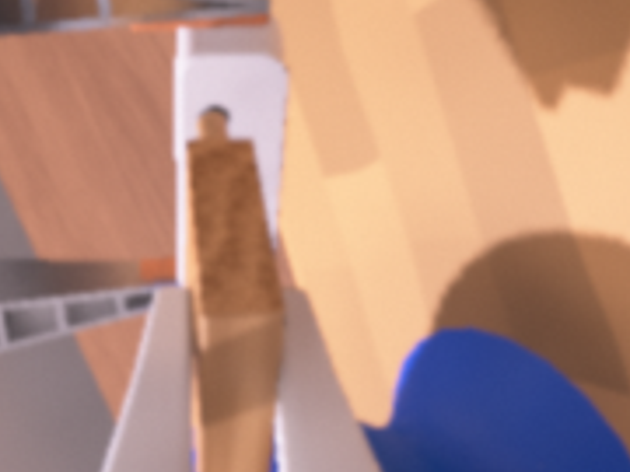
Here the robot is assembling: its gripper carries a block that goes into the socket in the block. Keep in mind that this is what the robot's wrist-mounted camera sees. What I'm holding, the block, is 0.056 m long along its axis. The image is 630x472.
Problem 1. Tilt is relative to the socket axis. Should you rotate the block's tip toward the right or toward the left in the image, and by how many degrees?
Toward the right, 3°
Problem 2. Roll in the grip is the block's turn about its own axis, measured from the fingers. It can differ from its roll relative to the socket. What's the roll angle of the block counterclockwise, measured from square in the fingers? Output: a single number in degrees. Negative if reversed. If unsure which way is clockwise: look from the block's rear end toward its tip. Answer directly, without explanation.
0
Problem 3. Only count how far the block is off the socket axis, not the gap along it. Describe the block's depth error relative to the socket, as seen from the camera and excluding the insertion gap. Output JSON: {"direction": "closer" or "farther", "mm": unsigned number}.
{"direction": "closer", "mm": 3.0}
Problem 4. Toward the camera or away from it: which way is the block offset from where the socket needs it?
Toward
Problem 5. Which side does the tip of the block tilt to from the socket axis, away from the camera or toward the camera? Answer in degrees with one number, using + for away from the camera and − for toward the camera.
0
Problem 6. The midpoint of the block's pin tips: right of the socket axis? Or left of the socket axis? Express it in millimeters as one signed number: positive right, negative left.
-0.7
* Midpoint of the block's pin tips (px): (210,174)
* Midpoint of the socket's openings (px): (213,169)
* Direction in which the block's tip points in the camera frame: [-0.05, -0.62, 0.78]
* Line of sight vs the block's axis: 37 degrees
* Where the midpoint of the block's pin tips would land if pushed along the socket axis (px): (209,157)
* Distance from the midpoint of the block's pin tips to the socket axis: 3.0 mm
